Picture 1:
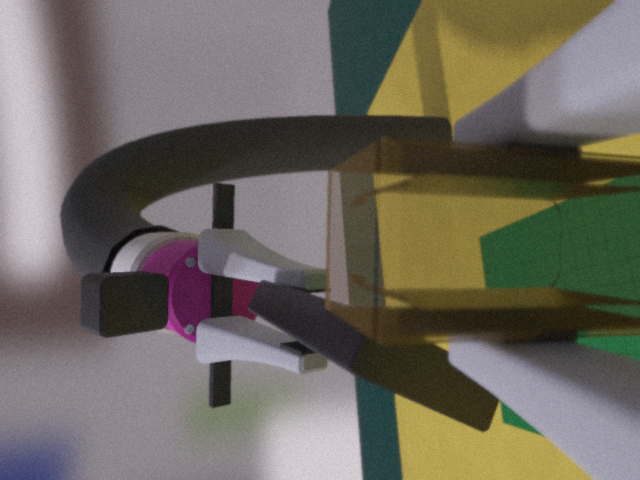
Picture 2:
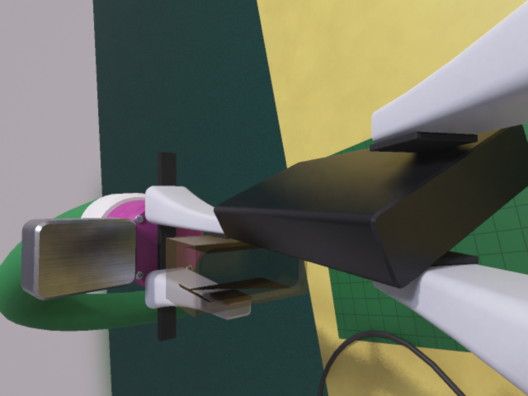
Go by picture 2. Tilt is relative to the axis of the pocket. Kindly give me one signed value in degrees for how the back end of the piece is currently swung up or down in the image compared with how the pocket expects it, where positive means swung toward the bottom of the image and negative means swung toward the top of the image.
+1.6°
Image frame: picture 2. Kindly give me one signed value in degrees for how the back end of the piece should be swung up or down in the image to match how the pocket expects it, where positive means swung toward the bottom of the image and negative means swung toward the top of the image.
-1.6°
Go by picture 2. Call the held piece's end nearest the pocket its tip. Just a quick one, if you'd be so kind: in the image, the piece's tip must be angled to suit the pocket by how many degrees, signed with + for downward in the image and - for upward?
+1.6°
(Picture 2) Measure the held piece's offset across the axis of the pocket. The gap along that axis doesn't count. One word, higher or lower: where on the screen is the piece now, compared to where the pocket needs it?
higher
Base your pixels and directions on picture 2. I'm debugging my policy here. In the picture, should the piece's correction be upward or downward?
Downward
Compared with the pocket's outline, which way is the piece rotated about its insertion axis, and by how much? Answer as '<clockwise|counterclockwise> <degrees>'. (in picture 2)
counterclockwise 26.4
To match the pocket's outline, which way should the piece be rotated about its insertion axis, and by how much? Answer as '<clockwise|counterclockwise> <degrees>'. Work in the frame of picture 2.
clockwise 26.4
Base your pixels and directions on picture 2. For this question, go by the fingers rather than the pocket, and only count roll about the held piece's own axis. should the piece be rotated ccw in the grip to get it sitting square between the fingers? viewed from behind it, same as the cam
no
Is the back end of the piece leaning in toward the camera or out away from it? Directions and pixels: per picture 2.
toward
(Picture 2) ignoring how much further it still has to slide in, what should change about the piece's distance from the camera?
make it farther
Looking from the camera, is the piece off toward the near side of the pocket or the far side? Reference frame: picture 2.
Near side
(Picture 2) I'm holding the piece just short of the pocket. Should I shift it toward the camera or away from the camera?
I should shift it away from the camera.
